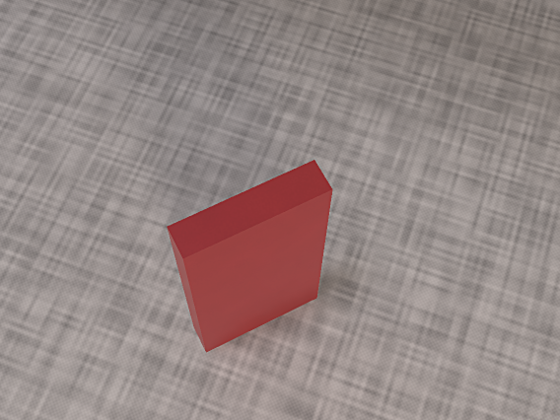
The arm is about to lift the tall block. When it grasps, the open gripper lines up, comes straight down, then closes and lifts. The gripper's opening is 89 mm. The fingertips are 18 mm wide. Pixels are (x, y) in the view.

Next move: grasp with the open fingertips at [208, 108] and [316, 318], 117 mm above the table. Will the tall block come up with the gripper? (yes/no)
no
